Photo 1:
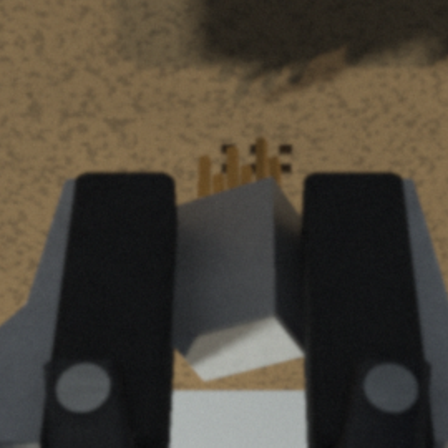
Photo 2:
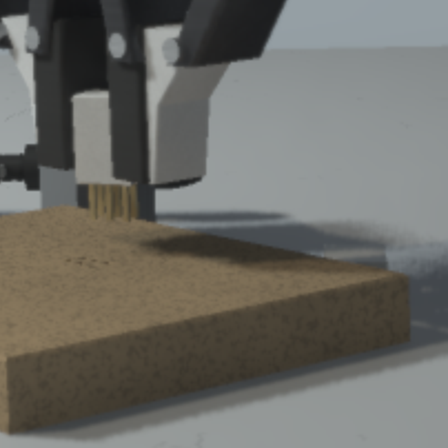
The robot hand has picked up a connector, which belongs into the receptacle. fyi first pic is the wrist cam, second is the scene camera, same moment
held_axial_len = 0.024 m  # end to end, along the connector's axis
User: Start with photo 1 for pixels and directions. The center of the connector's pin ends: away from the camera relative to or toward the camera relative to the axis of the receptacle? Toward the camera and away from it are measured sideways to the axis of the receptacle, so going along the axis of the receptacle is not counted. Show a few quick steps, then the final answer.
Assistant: Photo 1: leading end at (239, 158), receptacle at (257, 159)
Photo 2: leading end at (114, 218), receptacle at (88, 261)
Let g be the gap along the axis, d the offset away from photo 1's camera, and s the offset to the right in photo 1
s ≈ -2.0 mm
In photo 1 it looks -0.1 mm out along the axis: 0.76 g + 0.65 d + 0.01 s = -0.1
In photo 2 it looks 8.1 mm out along the axis: 0.98 g - 0.13 d - 0.17 s = 8.1
Solving: g = 6.8 mm, d = -8.1 mm
So: Toward

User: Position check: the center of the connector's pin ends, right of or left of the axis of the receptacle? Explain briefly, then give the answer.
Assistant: Leading end at (239, 158), receptacle at (257, 159)
Gap along the axis ≈ 6.9 mm
Pushed straight in, it lands at (240, 113)
Its miss has a component of 17.0 px left
Scale that way ≈ 8.37 px/mm
Offset = 17.0 / 8.37 = 2.0 mm
So: Left

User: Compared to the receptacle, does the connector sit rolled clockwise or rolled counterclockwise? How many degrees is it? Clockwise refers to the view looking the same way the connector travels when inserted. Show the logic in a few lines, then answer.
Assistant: Across its leading end, its midline runs from (207, 168) to (272, 148)
Matched to the receptacle, that would run from (204, 158) to (275, 158)
So it's rolled about 25° counterclockwise
So: Counterclockwise, 25°

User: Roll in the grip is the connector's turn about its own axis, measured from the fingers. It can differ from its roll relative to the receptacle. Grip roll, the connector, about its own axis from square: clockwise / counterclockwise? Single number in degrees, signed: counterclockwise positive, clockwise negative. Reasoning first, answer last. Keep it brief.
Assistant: Across its leading end, its midline runs from (207, 168) to (272, 148)
Square in the fingers, that would run from (204, 158) to (275, 158)
So it's rolled about 25° counterclockwise
So: +25

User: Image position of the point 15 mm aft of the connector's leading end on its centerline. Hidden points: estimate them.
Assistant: (239, 269)

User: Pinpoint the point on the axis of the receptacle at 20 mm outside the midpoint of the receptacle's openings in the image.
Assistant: (258, 299)

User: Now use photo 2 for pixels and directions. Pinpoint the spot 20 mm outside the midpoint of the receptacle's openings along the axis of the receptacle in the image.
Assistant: (84, 158)

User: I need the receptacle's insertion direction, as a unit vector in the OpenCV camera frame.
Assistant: [0.07, 0.99, 0.15]

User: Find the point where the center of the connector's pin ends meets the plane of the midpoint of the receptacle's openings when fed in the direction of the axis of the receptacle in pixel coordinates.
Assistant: (115, 253)
